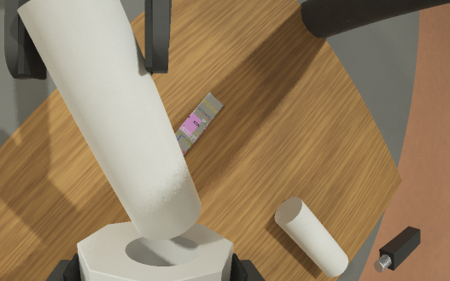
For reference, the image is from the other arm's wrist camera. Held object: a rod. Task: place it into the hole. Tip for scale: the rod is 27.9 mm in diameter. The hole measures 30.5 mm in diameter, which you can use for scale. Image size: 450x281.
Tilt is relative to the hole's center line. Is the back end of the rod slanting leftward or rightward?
It slants leftward.
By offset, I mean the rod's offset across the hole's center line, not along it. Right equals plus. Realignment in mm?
-1.8 mm
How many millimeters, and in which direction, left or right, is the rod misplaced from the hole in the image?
1.8 mm, right
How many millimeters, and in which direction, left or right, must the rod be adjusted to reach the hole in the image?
1.8 mm, left
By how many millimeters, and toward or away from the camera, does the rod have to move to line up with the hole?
4.1 mm toward the camera.
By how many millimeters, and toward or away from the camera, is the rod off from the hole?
4.1 mm away from the camera.
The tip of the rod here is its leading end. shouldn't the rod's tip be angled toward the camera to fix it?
yes
